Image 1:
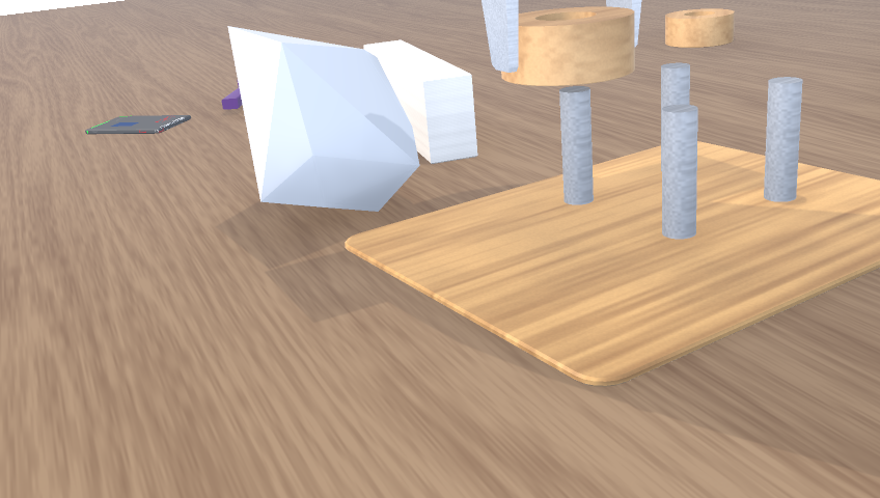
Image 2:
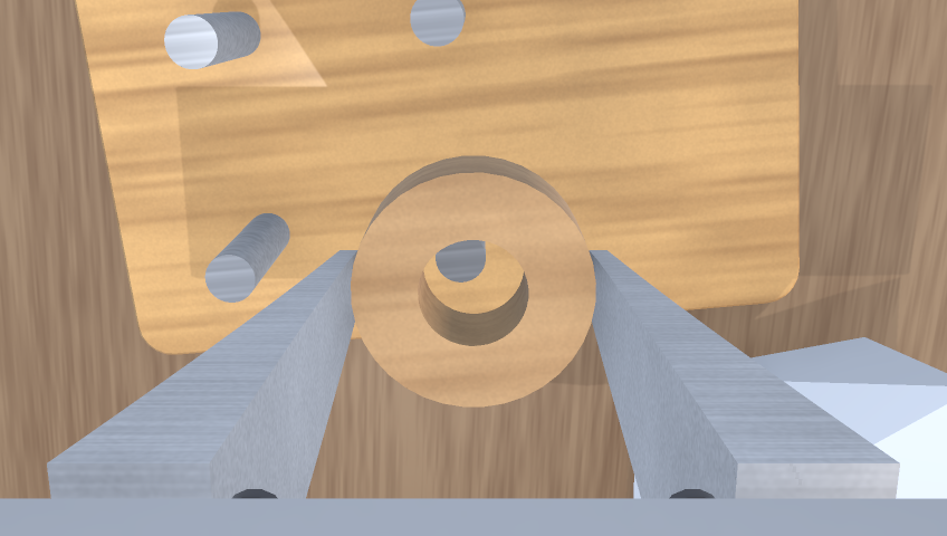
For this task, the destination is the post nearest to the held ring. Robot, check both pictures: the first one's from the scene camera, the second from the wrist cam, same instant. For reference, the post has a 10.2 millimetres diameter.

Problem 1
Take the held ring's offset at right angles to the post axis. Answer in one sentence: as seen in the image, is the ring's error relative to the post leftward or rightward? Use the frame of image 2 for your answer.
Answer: Its error is rightward.
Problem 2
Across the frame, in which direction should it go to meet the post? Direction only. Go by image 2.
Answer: left
